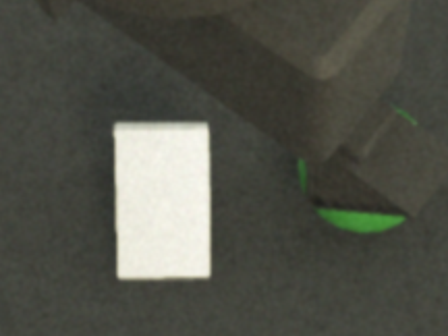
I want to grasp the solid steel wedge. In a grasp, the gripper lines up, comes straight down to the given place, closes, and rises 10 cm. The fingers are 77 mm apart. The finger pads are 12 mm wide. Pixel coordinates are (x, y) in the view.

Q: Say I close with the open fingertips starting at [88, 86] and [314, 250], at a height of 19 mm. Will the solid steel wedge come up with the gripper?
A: No
